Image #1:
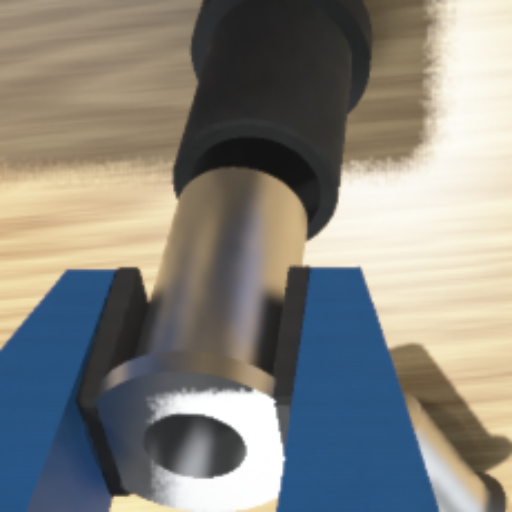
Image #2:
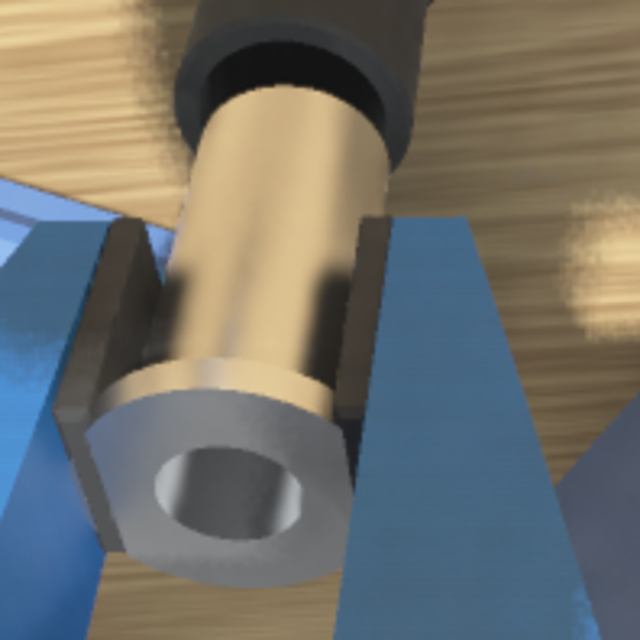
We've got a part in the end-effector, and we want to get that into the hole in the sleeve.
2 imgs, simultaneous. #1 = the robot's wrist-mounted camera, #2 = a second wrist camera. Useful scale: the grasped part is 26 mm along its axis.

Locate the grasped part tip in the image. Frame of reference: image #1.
(241, 220)
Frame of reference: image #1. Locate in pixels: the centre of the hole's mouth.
(255, 191)
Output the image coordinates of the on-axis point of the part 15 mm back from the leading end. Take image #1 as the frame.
(218, 336)
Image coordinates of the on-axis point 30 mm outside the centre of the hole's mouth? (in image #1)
(207, 437)
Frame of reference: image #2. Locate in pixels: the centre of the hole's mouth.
(292, 118)
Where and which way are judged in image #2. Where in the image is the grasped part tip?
(295, 162)
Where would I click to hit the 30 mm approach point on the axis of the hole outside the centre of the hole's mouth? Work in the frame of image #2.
(218, 479)
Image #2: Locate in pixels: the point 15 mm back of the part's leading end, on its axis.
(261, 333)
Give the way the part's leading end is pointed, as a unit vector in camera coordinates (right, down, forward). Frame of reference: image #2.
[0.01, -0.69, 0.72]
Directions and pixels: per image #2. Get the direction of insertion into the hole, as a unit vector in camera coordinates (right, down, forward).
[0.01, -0.69, 0.72]
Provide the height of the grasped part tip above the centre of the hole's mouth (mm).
4
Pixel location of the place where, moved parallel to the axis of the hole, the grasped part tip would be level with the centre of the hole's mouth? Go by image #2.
(303, 119)
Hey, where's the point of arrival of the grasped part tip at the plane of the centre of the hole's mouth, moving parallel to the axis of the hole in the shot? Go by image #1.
(248, 190)
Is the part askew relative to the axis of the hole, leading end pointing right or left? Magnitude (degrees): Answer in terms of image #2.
0 deg
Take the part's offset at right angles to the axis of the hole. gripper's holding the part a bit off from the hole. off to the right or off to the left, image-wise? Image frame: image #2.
to the right
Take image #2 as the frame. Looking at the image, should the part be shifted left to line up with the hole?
Yes
